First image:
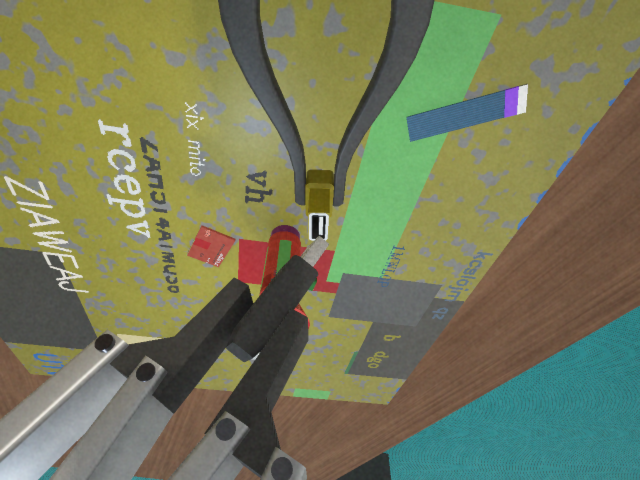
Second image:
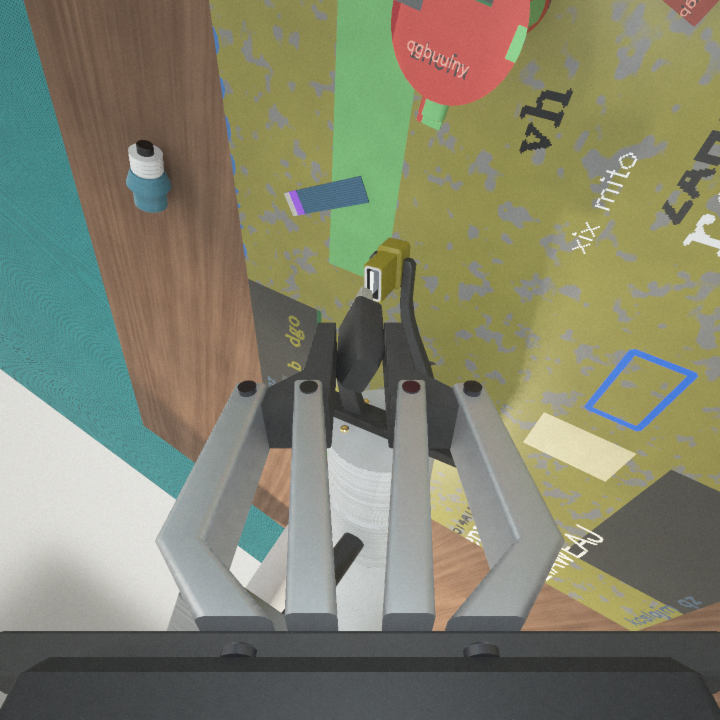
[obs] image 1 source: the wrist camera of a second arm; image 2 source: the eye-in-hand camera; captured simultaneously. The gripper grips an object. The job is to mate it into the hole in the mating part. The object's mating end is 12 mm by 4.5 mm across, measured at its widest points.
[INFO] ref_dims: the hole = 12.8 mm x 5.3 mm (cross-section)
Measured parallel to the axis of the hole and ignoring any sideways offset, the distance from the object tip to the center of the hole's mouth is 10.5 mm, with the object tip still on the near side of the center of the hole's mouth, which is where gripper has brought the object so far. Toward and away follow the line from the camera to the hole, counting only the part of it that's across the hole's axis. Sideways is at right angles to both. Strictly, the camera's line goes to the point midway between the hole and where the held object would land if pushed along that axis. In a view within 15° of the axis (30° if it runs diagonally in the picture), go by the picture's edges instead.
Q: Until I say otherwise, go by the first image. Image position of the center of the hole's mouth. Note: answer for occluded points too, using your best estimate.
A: (318, 227)
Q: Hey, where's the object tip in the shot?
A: (317, 246)
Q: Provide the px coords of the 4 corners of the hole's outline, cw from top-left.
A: (311, 214), (326, 215), (325, 239), (311, 238)
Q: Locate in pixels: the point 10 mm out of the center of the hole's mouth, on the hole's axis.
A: (317, 248)
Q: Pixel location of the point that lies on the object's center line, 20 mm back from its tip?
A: (286, 289)
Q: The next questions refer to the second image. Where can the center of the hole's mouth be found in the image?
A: (372, 284)
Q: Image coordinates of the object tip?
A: (359, 300)
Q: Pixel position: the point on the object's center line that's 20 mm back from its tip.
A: (359, 330)
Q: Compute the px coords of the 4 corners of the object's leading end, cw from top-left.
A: (361, 285), (372, 290), (358, 315), (347, 310)
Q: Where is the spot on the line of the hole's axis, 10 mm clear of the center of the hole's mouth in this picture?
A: (360, 296)
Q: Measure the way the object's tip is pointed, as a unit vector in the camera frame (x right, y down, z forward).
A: [0.00, -0.61, 0.79]
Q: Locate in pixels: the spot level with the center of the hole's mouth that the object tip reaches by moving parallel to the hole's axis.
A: (372, 287)
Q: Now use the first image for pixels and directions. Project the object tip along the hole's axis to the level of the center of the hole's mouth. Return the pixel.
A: (318, 224)
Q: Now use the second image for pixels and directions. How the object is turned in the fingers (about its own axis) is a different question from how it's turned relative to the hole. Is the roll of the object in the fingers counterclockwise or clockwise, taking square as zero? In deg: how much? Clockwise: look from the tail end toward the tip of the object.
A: 26.4° clockwise
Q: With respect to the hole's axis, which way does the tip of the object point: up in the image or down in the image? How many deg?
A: 20.5° up
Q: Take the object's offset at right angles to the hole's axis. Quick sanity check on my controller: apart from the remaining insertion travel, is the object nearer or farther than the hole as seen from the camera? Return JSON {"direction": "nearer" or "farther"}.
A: {"direction": "farther"}
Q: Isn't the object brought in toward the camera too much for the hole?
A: No
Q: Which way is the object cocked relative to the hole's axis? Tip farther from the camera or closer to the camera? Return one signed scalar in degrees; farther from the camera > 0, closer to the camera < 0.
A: +21.0
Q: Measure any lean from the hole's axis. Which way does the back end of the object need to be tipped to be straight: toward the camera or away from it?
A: The back end needs to be tipped away from the camera.
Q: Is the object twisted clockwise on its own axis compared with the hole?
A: yes
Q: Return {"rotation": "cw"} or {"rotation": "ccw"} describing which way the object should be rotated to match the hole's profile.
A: {"rotation": "ccw"}
